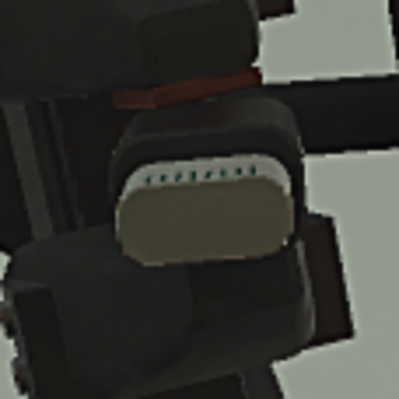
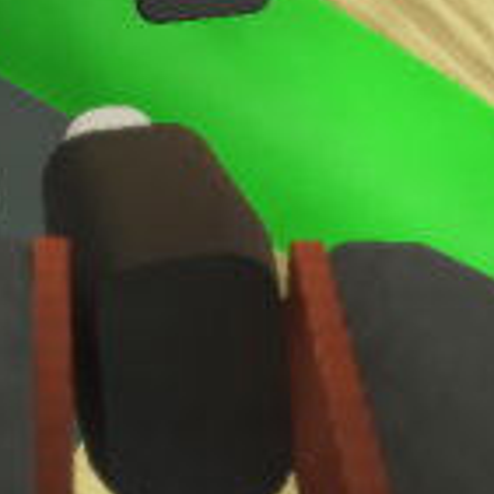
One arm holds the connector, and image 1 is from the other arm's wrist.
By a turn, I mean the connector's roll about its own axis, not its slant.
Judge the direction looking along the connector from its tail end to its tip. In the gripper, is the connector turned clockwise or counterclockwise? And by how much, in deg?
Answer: Counterclockwise, 6°
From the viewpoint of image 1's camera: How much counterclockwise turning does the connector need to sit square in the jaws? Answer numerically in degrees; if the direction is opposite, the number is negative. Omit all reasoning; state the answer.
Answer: 6
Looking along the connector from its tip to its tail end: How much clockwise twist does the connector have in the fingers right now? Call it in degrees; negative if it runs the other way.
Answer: 6
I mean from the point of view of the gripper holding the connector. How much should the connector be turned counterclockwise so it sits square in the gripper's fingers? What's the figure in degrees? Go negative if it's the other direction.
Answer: -6
